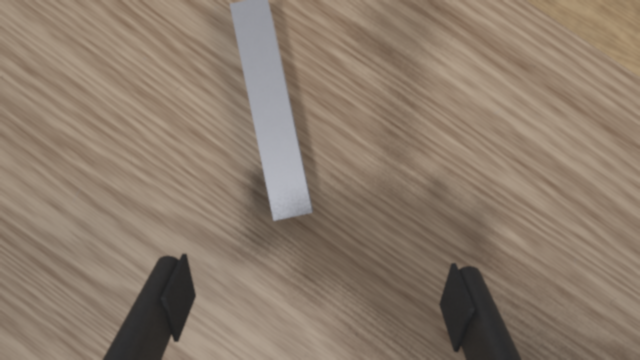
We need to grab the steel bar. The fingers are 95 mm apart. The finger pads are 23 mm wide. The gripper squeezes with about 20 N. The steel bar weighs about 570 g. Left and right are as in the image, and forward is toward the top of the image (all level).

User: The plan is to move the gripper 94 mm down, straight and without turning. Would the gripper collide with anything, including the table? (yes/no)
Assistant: yes

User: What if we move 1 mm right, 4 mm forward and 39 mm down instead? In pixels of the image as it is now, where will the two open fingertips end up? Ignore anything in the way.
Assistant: (221, 250) and (418, 257)

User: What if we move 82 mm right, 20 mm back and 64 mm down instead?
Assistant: (381, 289) and (555, 295)

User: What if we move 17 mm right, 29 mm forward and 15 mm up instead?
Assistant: (227, 197) and (506, 206)
